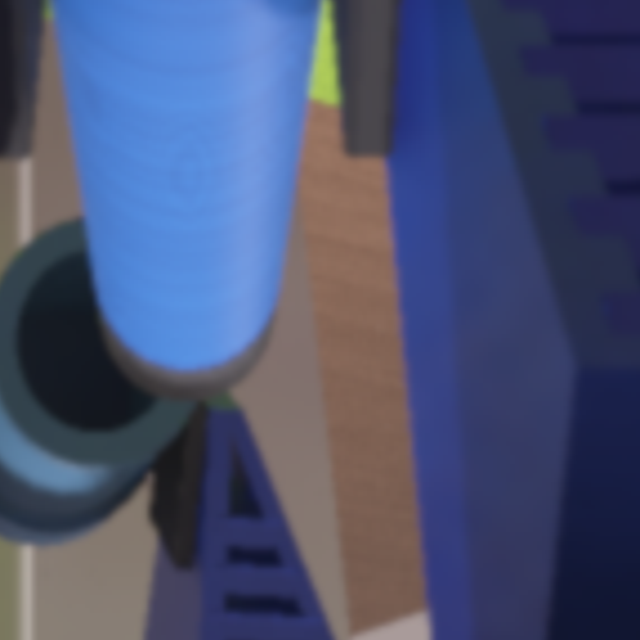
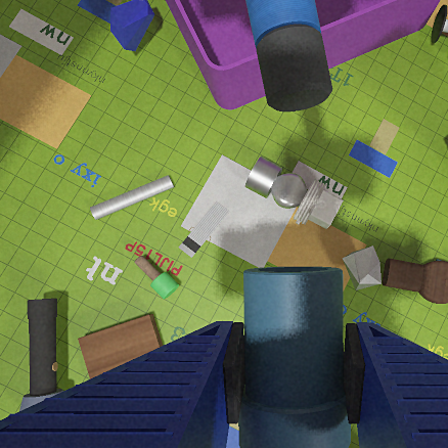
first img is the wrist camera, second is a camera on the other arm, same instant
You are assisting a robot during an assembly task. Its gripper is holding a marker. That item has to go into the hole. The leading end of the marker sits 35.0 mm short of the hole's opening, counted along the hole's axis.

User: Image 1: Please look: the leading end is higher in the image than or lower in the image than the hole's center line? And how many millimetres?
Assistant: lower, 4 mm

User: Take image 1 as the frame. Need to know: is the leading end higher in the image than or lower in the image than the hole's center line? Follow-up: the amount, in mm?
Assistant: lower, 4 mm

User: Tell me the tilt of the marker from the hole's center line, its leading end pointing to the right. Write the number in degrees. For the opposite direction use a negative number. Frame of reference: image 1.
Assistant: 11

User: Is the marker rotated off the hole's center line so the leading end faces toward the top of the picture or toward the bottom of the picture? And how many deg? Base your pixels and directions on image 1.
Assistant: 0°

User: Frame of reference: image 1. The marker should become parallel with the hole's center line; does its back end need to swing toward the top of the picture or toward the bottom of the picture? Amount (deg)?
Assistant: 0°

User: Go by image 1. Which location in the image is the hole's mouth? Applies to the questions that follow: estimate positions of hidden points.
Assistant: [97, 338]

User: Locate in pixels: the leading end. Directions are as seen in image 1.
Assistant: [188, 303]

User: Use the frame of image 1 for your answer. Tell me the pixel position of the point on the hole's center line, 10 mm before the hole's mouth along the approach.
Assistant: [114, 314]

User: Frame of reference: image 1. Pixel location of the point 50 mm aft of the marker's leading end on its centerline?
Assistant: [187, 95]

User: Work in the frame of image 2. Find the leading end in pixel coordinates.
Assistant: [300, 101]

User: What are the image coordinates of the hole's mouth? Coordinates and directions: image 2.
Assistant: [293, 269]

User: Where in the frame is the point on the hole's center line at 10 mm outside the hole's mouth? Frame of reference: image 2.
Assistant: [292, 223]

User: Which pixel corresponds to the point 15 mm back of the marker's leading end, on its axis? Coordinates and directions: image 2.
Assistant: [286, 29]

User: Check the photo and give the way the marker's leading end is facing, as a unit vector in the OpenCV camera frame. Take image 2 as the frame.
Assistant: [0.20, 0.98, 0.03]

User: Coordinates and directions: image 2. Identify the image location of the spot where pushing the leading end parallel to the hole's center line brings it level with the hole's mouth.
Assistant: [302, 270]

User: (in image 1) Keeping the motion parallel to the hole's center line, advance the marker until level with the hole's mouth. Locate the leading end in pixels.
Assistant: [115, 391]

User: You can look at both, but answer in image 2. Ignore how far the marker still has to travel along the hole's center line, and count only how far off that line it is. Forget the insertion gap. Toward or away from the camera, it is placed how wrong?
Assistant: Too much toward the camera

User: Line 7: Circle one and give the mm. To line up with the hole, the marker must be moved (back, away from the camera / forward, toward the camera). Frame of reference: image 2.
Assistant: Back, away from the camera, 4 mm
